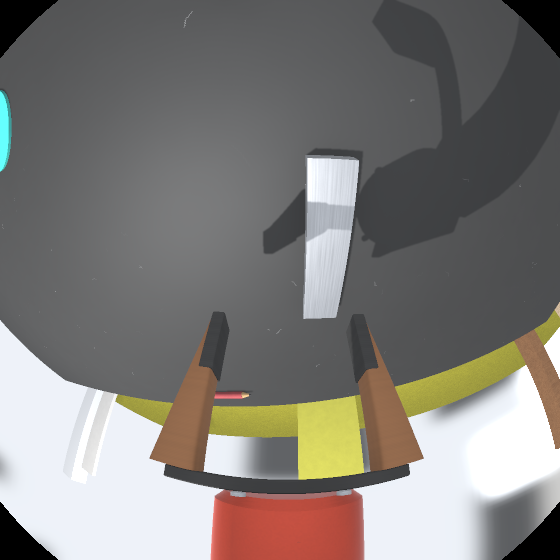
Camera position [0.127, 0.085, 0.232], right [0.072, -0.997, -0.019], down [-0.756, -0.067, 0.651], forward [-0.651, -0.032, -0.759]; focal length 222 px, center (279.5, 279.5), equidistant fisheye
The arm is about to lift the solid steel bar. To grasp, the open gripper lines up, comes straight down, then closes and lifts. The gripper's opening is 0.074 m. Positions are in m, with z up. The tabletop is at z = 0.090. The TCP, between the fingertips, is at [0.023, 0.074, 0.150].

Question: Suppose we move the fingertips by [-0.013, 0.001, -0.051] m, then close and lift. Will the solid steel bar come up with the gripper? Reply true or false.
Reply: false

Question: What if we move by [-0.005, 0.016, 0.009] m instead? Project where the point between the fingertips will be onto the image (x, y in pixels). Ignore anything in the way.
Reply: [260, 339]

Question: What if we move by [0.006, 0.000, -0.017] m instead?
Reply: [289, 296]

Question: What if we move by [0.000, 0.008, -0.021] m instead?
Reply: [276, 298]

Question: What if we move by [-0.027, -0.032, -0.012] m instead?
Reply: [327, 335]

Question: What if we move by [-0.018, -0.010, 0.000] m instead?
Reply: [301, 340]

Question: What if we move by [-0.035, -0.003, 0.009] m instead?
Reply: [287, 363]

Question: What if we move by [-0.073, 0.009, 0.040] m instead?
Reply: [266, 418]
